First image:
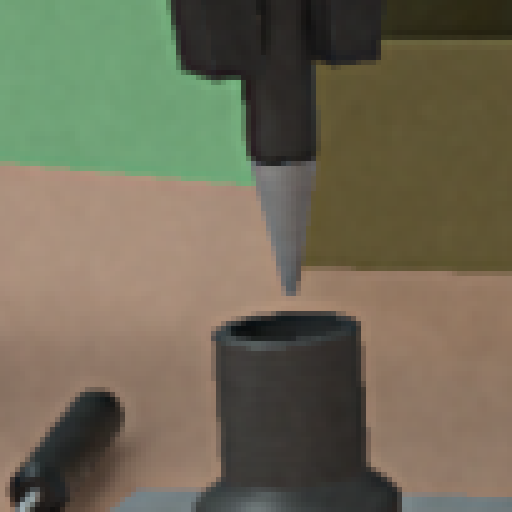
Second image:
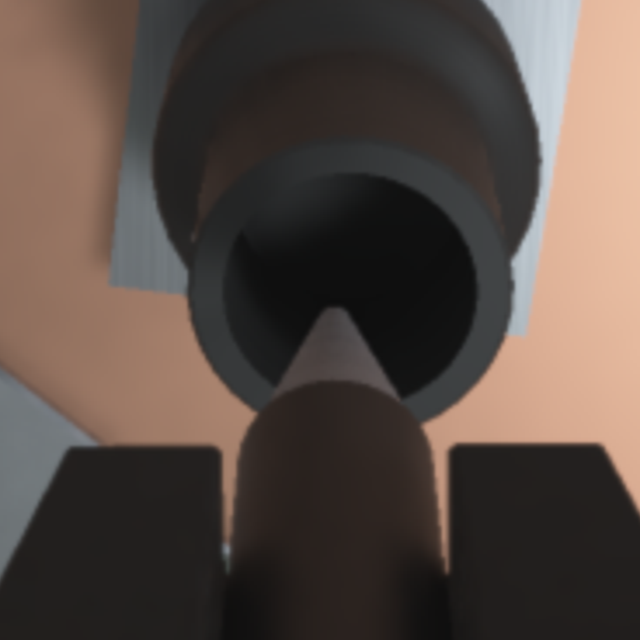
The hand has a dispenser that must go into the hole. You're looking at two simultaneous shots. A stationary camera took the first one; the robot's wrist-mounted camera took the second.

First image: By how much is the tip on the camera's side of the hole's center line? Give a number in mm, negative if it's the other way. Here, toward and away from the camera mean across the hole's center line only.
-0.5
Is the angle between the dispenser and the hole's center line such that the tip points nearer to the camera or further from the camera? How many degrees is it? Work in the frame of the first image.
0°
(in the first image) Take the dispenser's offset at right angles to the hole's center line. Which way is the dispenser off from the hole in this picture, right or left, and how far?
Right, 1.0 mm
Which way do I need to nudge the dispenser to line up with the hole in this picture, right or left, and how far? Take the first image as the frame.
Left, 1.0 mm
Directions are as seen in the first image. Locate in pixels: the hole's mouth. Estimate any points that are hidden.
(286, 327)
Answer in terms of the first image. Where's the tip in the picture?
(291, 294)
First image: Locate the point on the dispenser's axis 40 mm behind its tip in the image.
(275, 39)
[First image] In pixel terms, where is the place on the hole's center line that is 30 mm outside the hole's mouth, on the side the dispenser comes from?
(274, 137)
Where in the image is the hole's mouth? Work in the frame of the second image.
(350, 293)
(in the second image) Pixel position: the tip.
(334, 321)
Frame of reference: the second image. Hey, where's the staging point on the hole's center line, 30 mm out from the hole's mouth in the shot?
(356, 490)
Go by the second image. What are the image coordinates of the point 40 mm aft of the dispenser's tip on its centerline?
(336, 630)
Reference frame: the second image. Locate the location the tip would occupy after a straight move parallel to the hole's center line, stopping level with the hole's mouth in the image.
(333, 294)
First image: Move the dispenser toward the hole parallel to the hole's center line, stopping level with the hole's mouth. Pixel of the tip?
(293, 326)
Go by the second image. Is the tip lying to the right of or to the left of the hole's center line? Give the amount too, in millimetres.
left, 1.2 mm
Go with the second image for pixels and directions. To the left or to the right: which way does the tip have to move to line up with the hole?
right
